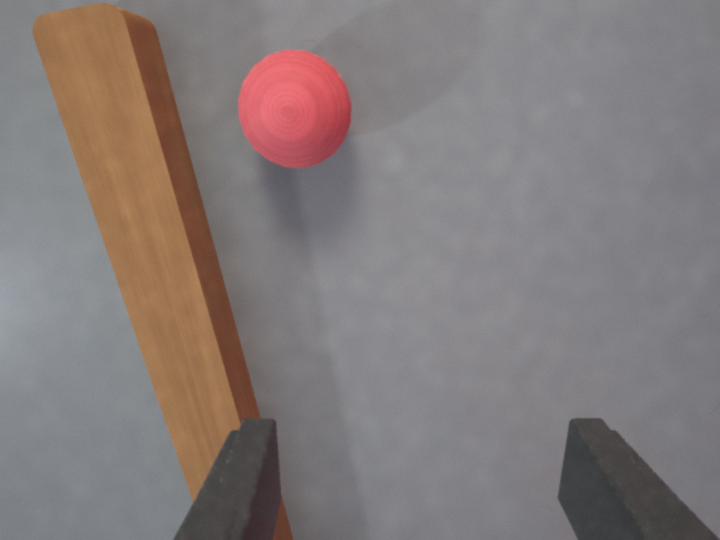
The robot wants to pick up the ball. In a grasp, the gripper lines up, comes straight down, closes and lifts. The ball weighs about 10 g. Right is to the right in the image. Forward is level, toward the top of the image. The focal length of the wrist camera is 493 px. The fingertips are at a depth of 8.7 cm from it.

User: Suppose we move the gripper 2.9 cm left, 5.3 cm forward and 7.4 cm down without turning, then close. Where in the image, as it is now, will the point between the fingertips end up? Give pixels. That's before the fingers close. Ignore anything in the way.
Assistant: (299, 128)

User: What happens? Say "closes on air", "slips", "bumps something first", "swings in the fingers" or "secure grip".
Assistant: secure grip
